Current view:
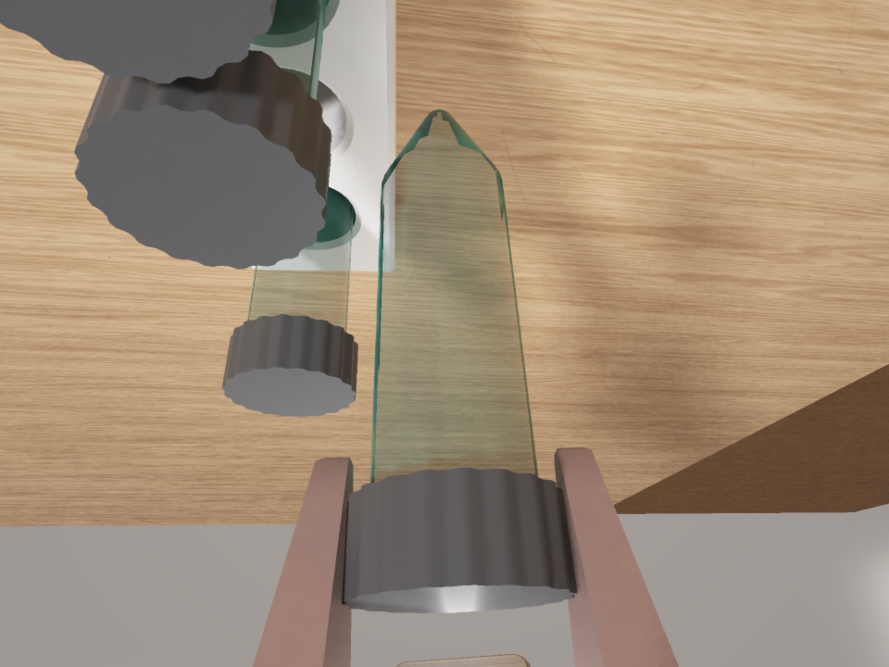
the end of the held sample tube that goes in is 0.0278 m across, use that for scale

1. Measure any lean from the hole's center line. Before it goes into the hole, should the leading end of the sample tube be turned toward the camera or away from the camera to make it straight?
toward

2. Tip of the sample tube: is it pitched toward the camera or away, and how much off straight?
Away, 3°

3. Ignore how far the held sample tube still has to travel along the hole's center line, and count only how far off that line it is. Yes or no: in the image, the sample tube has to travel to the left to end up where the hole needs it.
Yes

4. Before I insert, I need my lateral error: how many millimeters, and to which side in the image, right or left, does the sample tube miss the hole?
38 mm, right

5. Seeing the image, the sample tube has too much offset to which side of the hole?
The right

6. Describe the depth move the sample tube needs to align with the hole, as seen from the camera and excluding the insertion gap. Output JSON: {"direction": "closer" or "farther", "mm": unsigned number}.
{"direction": "farther", "mm": 10}

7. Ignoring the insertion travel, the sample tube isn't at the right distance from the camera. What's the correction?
Move it farther from the camera.

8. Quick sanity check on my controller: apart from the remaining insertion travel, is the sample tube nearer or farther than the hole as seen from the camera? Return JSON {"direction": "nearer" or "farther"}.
{"direction": "nearer"}
